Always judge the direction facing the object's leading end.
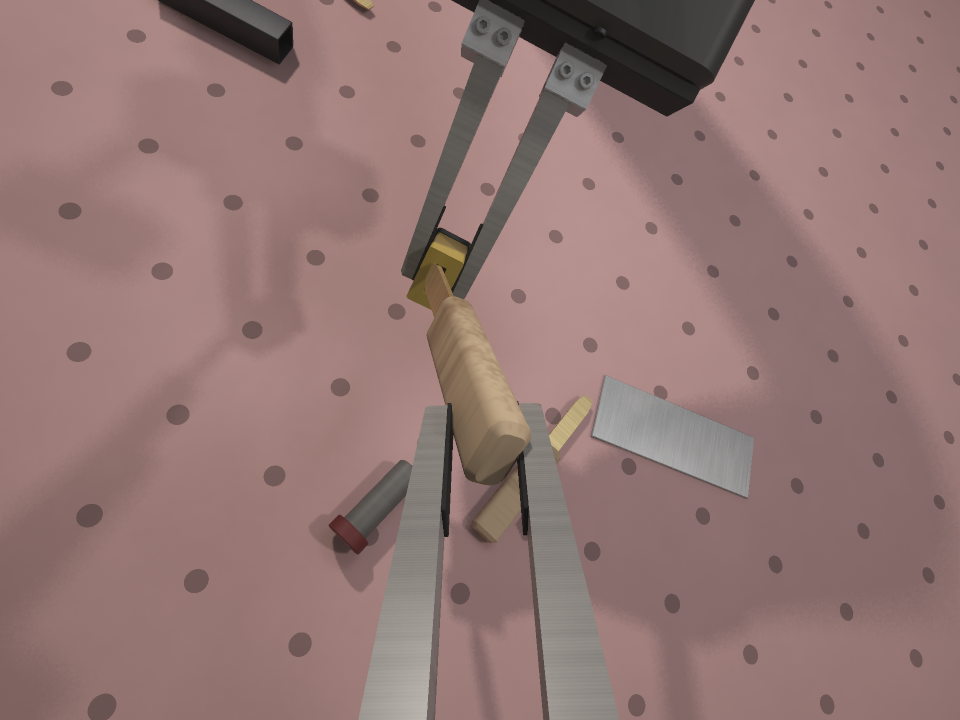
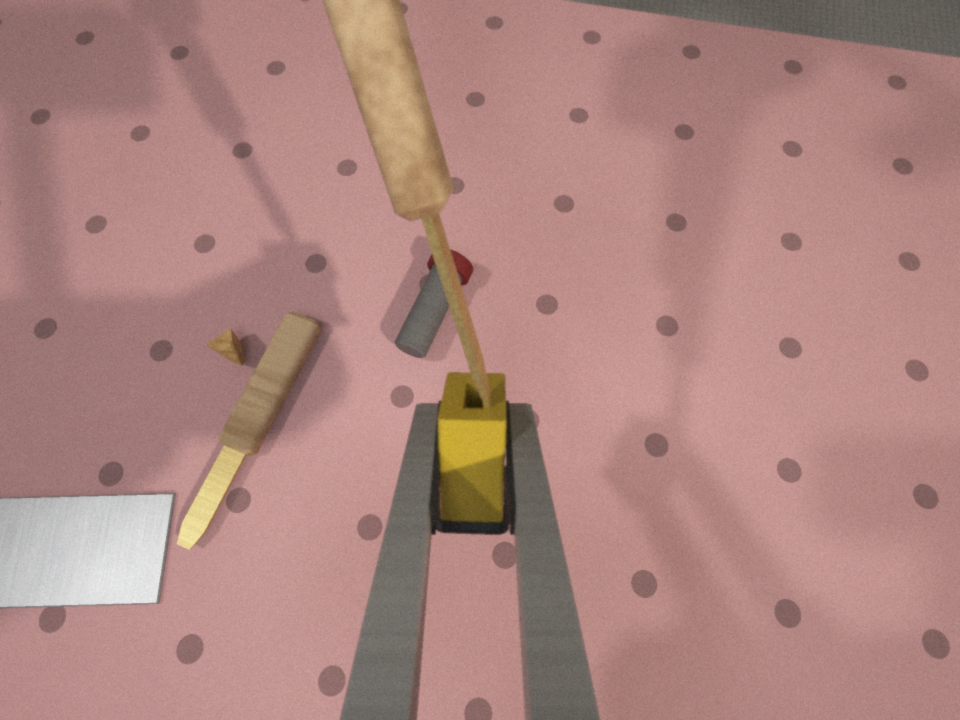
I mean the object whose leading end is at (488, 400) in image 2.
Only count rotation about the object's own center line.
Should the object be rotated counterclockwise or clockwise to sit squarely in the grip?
Clockwise
